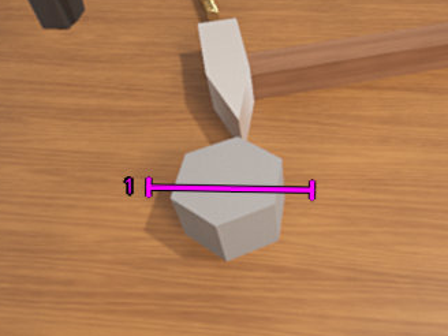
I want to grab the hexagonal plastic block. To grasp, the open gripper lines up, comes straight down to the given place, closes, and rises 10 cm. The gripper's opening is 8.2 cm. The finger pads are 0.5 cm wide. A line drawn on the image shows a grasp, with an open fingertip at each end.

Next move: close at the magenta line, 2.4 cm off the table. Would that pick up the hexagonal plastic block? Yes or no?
Yes
